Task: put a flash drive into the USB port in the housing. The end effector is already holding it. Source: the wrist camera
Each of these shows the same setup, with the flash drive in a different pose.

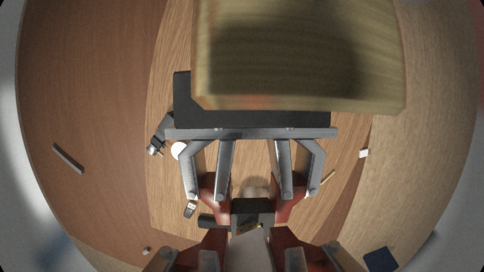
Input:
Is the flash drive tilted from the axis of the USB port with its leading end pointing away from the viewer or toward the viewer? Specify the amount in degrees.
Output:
away, 5 degrees
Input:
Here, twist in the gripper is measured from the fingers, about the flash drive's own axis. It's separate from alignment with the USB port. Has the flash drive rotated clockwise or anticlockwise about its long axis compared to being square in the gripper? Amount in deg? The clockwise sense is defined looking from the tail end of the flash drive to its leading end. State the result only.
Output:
anticlockwise, 25 degrees
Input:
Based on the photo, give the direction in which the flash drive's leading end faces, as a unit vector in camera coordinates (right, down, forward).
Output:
[-0.01, 0.04, 1.00]
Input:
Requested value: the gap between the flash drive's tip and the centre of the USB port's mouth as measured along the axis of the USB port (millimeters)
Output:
1.1 mm

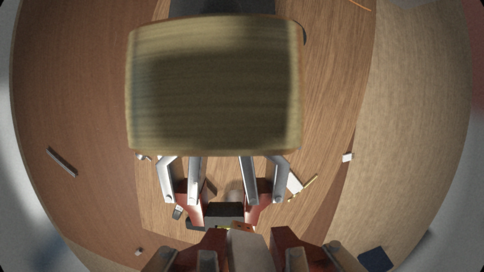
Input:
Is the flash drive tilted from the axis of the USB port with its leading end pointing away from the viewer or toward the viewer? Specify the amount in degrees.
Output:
0 degrees
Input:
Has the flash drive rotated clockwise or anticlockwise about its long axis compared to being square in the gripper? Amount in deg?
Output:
clockwise, 20 degrees
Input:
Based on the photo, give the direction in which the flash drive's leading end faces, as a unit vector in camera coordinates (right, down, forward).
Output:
[-0.13, -0.04, 0.99]
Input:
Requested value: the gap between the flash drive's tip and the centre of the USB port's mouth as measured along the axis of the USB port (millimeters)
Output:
9.8 mm

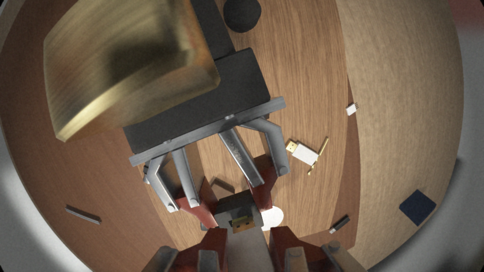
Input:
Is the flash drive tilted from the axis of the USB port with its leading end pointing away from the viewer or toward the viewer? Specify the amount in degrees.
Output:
toward, 5 degrees
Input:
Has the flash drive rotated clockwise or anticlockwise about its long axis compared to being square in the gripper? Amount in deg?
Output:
anticlockwise, 20 degrees
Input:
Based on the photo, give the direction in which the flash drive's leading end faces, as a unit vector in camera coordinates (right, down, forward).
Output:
[-0.09, -0.14, 0.99]
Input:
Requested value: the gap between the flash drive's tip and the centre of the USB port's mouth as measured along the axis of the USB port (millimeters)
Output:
2.0 mm

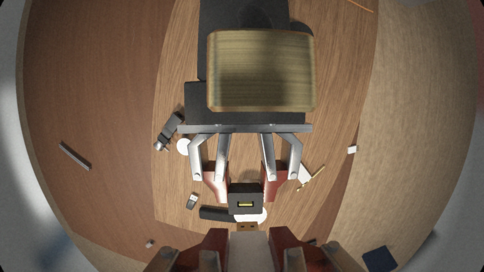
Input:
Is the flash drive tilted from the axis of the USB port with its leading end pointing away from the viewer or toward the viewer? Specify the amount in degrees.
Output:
0 degrees
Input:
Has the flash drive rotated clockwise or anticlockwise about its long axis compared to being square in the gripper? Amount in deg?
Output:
0 degrees
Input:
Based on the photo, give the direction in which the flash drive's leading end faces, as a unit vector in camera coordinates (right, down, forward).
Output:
[-0.01, -0.05, 1.00]
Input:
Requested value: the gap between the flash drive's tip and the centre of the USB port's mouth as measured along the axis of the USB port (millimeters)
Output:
27.9 mm

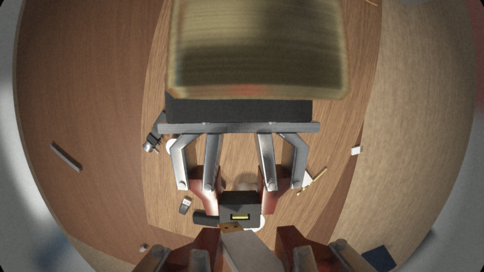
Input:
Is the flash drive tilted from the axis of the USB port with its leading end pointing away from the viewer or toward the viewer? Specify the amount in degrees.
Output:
0 degrees
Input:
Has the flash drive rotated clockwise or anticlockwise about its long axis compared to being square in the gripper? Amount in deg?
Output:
clockwise, 6 degrees
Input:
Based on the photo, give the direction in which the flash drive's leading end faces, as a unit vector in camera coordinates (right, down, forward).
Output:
[-0.40, -0.07, 0.92]
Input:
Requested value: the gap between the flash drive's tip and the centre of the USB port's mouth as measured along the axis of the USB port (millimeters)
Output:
9.4 mm

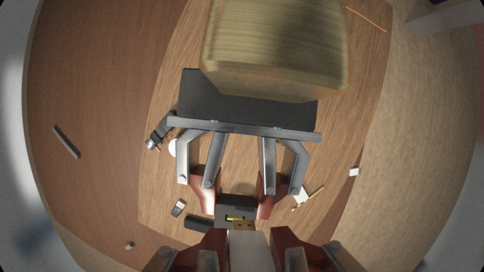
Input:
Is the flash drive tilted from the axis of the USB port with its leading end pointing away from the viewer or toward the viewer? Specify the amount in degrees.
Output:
toward, 9 degrees
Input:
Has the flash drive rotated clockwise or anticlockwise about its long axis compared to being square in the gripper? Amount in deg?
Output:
clockwise, 7 degrees
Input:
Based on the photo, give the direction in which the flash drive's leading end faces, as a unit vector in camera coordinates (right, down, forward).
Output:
[-0.10, -0.13, 0.99]
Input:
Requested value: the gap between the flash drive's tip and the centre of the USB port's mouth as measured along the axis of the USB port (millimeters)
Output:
7.6 mm

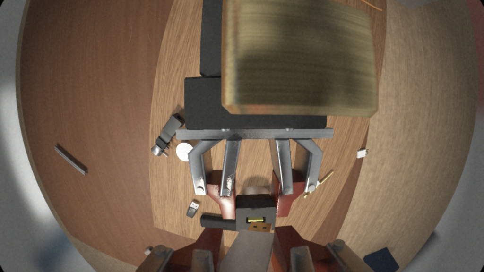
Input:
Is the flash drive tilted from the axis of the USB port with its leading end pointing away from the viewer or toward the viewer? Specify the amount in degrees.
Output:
away, 4 degrees
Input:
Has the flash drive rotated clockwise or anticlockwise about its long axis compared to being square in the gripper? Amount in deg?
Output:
0 degrees
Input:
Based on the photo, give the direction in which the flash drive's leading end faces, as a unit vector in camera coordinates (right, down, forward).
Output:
[0.28, -0.02, 0.96]
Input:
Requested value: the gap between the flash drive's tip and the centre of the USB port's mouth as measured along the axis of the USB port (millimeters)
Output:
10.3 mm

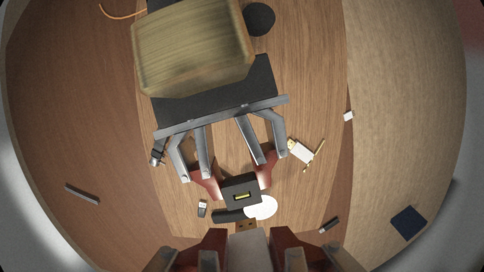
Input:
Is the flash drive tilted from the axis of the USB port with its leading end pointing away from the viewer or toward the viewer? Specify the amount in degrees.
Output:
toward, 5 degrees
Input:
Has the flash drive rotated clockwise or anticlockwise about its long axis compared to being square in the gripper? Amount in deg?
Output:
anticlockwise, 16 degrees
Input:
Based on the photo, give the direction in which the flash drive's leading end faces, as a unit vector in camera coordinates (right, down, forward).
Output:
[-0.03, -0.13, 0.99]
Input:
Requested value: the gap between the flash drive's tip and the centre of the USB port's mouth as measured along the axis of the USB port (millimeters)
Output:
22.4 mm
